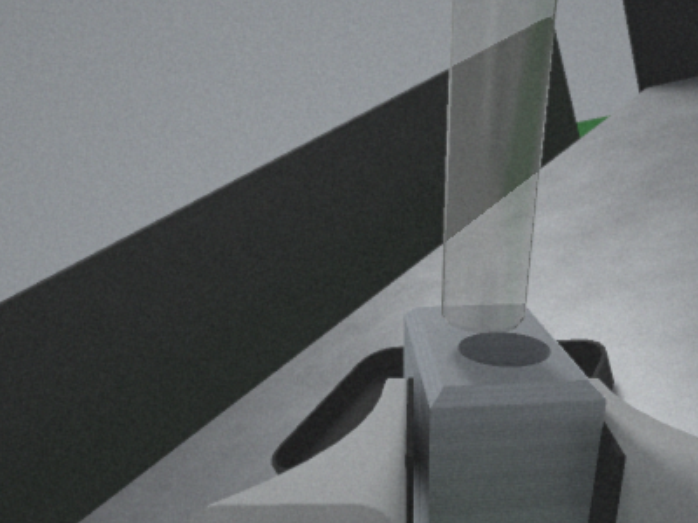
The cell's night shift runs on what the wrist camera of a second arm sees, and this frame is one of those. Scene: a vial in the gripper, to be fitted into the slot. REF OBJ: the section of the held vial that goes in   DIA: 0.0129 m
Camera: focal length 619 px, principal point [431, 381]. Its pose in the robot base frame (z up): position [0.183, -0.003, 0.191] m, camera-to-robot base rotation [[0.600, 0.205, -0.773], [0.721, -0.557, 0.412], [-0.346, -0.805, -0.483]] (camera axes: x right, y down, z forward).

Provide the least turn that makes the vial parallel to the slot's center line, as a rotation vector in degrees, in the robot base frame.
[-1, -2, 1]
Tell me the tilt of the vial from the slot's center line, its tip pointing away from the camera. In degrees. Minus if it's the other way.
+2.3
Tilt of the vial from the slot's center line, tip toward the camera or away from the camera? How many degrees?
Away, 2.3 degrees
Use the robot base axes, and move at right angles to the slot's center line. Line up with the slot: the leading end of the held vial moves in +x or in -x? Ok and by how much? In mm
+x, 3.4 mm
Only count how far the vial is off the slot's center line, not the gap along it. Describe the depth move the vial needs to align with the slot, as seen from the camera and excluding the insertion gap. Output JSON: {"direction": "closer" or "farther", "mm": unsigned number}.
{"direction": "closer", "mm": 1.3}
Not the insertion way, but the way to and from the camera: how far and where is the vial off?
1.3 mm too far from the camera
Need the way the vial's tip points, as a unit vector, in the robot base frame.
[-0.19, -0.32, -0.93]
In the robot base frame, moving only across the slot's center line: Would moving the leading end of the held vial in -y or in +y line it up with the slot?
+y
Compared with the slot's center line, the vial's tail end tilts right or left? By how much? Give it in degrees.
Right, 1.0 degrees
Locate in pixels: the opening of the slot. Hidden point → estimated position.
[504, 348]
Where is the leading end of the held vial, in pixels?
[482, 318]
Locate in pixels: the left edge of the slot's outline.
[458, 345]
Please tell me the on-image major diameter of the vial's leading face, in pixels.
75 px
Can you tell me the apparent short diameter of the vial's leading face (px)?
28 px
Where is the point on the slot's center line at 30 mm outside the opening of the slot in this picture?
[518, 139]
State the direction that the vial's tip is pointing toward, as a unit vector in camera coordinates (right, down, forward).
[-0.02, 0.89, 0.46]
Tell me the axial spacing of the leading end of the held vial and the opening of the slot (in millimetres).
4.2 mm
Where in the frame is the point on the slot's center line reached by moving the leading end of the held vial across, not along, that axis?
[505, 322]
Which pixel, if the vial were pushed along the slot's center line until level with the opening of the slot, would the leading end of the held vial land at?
[481, 344]
